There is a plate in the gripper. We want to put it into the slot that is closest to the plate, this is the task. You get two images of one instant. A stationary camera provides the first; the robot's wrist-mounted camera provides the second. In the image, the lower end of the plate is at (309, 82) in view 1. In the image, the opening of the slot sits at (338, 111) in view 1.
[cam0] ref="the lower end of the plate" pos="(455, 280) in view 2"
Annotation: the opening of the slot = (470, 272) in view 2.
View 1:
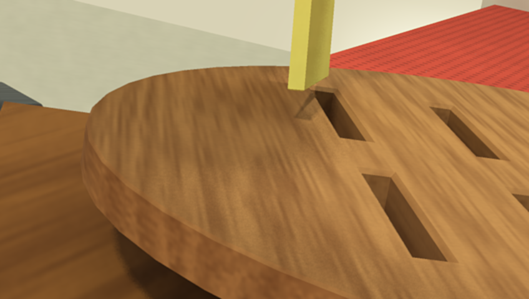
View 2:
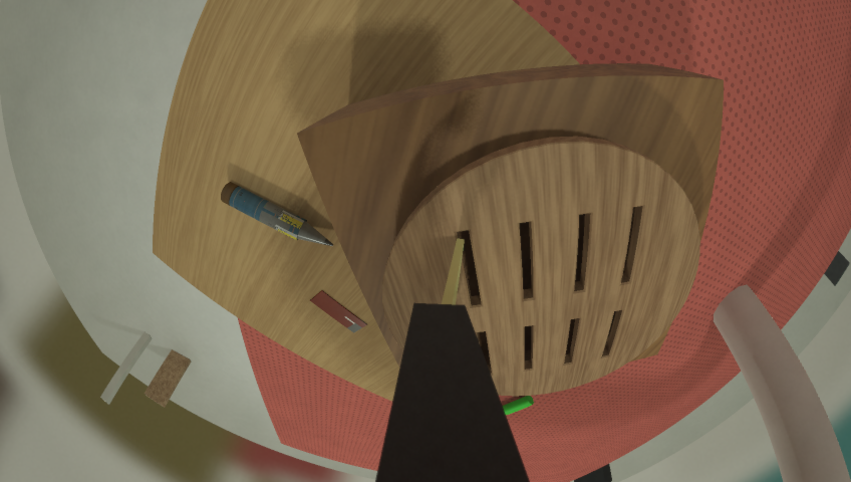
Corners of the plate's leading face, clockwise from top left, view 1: (287, 90), (314, 75), (328, 76), (304, 91)
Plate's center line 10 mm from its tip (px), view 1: (314, 23)
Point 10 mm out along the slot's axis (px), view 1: (348, 53)
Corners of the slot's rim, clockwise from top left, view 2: (456, 233), (468, 231), (481, 305), (471, 306)
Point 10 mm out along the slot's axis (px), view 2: (470, 290)
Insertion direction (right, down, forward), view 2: [0.09, -0.55, 0.83]
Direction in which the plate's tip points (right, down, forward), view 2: [0.19, -0.45, 0.87]
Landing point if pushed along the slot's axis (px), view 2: (455, 273)
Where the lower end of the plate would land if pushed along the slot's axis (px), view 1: (305, 105)
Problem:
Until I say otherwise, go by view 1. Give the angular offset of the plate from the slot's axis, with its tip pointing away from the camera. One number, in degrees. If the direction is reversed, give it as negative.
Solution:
-6
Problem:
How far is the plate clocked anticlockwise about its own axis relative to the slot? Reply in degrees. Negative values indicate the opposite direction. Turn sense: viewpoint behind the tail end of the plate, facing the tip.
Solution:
-15
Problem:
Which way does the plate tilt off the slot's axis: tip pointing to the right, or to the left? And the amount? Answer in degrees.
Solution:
5° right
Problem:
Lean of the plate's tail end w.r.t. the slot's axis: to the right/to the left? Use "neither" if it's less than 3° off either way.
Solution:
Left
